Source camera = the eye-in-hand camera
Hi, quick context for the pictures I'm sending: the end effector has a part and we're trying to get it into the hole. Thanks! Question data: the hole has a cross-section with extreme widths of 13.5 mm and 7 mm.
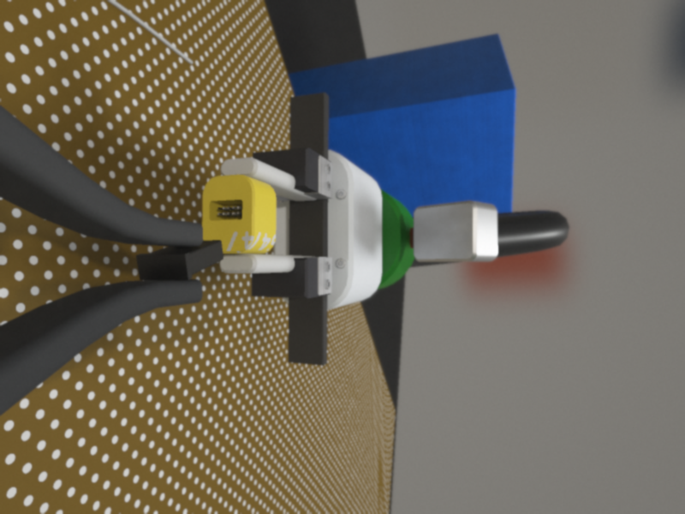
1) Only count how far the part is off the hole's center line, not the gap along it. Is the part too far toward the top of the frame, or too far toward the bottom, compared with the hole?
Too far toward the bottom
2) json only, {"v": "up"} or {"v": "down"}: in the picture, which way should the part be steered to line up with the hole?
{"v": "up"}
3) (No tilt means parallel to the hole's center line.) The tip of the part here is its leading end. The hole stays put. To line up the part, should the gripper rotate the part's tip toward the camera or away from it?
Rotate the tip 10° toward the camera.
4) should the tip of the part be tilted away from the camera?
no
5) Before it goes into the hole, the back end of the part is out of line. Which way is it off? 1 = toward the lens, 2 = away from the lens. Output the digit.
1
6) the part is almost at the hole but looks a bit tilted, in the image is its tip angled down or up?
its tip is angled up.
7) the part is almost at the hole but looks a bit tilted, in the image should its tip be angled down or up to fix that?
its tip should be angled down.
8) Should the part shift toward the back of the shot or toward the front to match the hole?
Toward the back
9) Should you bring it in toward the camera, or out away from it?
Out away from it
